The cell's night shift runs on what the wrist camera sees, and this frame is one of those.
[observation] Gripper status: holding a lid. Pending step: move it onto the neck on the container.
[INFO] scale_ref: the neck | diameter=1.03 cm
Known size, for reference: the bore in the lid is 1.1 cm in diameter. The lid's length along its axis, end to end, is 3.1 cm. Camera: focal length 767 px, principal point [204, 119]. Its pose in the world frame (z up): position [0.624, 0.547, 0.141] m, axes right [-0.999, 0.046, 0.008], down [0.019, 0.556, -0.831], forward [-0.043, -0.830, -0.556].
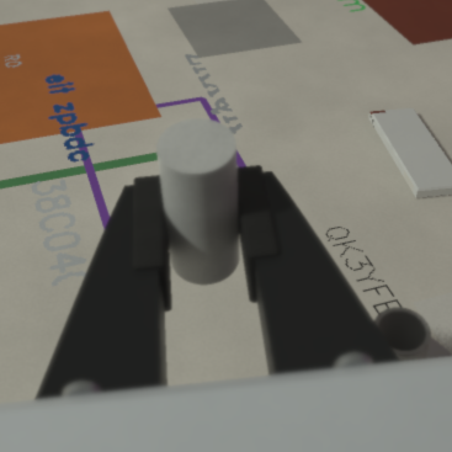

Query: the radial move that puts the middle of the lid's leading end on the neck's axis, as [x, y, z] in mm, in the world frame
[-34.5, 19.9, 0.1]

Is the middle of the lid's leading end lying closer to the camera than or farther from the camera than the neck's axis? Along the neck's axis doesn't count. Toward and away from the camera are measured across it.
Farther

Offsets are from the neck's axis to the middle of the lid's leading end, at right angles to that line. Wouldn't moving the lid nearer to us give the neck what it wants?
Yes

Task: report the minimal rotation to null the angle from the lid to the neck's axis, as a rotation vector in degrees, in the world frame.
[0, 1, 0]

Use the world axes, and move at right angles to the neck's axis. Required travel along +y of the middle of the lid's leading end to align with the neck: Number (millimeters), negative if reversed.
19.9
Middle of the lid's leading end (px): [205, 257]
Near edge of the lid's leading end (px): [201, 285]
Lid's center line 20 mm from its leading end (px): [199, 188]
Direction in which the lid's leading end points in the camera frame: [0.05, 0.74, 0.67]
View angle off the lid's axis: 38°

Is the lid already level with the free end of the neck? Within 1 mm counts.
Yes
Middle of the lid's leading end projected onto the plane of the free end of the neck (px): [205, 258]
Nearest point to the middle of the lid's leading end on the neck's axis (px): [402, 329]
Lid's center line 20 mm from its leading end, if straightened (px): [198, 188]
